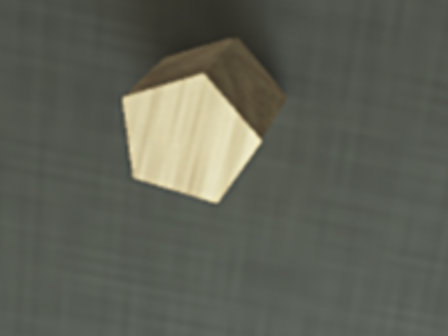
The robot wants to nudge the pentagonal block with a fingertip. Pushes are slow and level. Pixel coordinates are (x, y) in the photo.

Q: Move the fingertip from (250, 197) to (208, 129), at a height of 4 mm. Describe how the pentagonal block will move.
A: It slides, and turns clockwise by about 5° (seen from above).
